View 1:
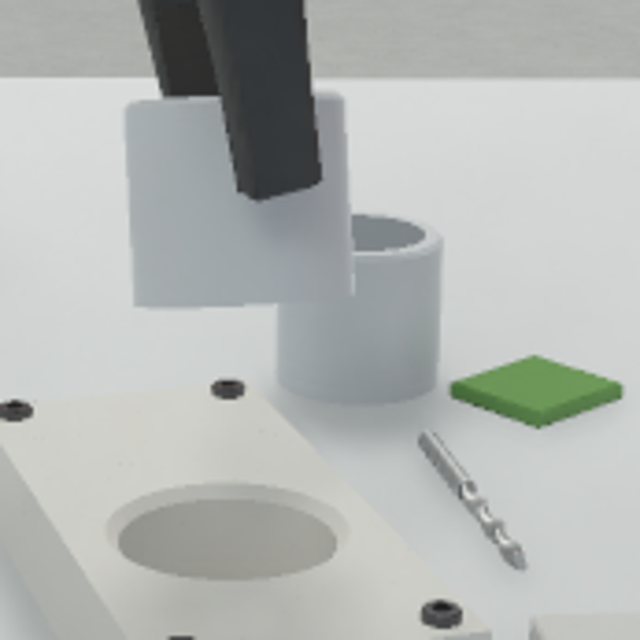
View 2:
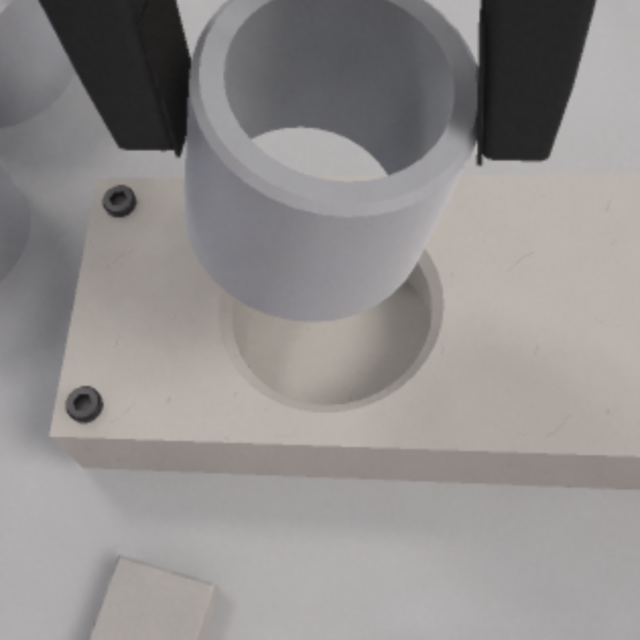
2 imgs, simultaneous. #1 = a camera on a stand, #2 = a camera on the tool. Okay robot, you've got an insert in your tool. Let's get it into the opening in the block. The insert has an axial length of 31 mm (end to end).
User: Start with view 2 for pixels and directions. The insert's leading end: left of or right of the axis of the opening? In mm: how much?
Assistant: 0.5 mm right

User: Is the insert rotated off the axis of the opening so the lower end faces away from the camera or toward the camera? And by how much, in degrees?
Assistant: 5° away

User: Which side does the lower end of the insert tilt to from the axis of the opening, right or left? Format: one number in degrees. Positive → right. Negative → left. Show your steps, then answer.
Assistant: Lower end at (306, 208)
30 mm back along its center line: (338, 86)
If it were straight, that would be at (270, 79)
The difference has a component of 63.1 px right
At about 8.67 px/mm, that's 63.1 / 8.67 = 7.3 mm
Its top leans asin(7.3 / 30) = 14° that way, so its lower end points left
Final answer: -14

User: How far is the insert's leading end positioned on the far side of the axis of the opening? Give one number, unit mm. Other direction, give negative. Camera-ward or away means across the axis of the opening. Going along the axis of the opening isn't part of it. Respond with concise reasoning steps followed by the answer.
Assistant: View 2: lower end at (306, 208), opening at (329, 305)
View 1: lower end at (244, 299), opening at (228, 529)
Let g be the gap along the axis, d the offset away from view 2's camera, and s the offset to the right in view 2
s ≈ 0.5 mm
In view 2 it looks 13.8 mm out along the axis: 0.44 g + 0.9 d = 13.8
In view 1 it looks 35.1 mm out along the axis: 0.92 g - 0.23 d + 0.32 s = 35.1
Solving: g = 37.3 mm, d = -2.9 mm
Final answer: -2.9
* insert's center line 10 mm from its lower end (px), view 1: (241, 234)
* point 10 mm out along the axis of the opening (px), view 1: (229, 469)
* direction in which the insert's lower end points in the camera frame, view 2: [-0.10, 0.43, 0.90]
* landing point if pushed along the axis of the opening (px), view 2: (335, 318)
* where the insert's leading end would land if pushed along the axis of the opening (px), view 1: (240, 524)

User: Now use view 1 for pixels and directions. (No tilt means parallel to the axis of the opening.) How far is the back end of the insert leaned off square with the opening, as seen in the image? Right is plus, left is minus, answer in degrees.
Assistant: -4°

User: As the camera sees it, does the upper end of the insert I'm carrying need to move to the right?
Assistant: Yes
